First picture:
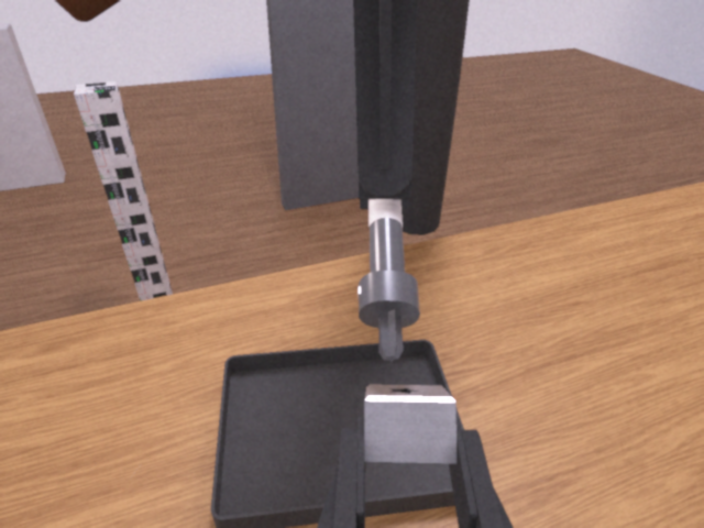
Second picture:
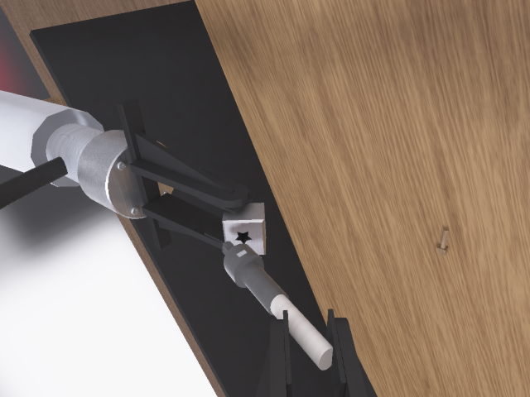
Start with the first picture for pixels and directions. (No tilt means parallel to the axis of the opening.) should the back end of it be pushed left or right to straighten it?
right
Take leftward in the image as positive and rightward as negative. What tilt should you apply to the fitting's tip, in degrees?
2°
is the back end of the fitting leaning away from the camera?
yes
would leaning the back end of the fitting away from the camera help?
no
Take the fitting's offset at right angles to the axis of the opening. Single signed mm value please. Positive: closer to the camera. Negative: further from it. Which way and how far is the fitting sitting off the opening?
8
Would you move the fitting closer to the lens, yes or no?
No
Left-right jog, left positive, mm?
-3 mm
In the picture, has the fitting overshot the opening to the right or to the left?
It has overshot to the left.
